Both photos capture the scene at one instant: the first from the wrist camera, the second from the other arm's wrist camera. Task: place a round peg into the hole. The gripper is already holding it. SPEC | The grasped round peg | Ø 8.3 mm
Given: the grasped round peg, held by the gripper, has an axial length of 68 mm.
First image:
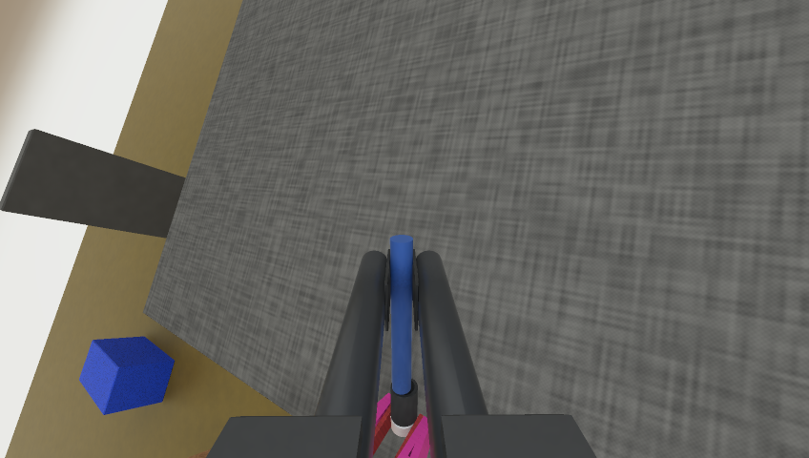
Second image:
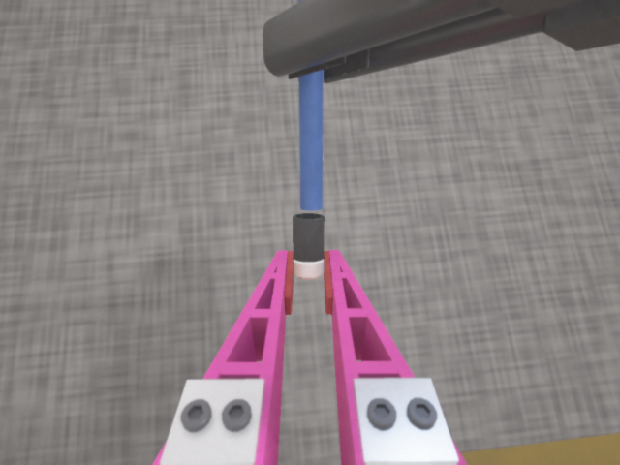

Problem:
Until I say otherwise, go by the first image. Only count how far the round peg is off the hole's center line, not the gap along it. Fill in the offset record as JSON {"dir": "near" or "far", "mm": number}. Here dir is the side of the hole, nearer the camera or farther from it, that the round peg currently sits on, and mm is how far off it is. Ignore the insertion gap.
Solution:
{"dir": "near", "mm": 3.3}
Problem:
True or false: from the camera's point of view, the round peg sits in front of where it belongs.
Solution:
True
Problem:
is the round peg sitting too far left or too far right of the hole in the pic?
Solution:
too far left
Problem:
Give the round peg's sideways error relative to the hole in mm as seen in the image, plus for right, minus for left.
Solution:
-1.1 mm
